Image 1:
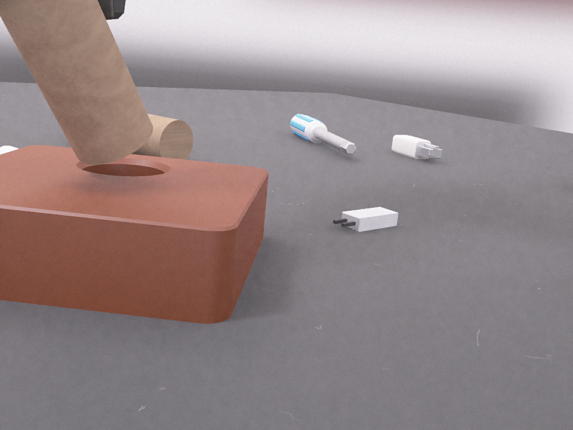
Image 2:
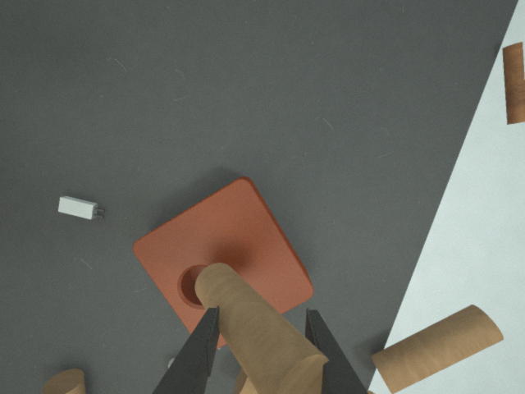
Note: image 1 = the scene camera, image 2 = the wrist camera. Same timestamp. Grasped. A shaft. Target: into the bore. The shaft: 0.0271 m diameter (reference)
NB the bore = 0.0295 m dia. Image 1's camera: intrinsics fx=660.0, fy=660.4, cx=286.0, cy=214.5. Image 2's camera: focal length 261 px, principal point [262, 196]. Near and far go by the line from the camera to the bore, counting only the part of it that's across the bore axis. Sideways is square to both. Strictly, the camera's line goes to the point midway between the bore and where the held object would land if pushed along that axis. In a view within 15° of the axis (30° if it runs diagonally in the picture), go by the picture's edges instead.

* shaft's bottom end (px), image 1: [114, 140]
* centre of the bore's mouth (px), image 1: [124, 166]
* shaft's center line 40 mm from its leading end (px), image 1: [60, 30]
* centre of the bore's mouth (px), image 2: [201, 287]
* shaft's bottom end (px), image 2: [215, 282]
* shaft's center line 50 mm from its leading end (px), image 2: [252, 327]
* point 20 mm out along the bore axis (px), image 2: [193, 303]
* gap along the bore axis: 11.9 mm
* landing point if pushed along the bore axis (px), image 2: [218, 274]
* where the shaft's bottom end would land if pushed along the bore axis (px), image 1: [114, 175]
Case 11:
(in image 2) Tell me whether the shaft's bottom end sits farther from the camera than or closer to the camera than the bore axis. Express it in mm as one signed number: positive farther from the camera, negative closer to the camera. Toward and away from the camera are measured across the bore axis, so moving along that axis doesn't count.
-13.9
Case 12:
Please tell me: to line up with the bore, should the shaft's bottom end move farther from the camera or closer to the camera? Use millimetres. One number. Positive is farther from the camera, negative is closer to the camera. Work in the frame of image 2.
13.9
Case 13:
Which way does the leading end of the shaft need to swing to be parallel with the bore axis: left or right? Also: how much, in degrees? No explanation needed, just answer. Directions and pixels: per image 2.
right, 28.8°
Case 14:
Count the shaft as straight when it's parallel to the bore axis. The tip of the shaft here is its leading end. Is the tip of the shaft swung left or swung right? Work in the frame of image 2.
It's swung left.
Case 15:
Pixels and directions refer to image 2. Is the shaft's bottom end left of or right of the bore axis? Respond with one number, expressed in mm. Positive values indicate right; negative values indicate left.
7.7
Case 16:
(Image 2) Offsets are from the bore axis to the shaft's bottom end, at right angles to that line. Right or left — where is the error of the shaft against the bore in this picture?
Right
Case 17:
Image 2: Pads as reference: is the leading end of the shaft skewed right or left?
left
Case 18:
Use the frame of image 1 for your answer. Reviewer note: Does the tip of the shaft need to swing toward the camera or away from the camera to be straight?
The tip needs to swing 20.7° toward the camera.
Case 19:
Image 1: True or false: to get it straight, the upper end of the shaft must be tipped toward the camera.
False
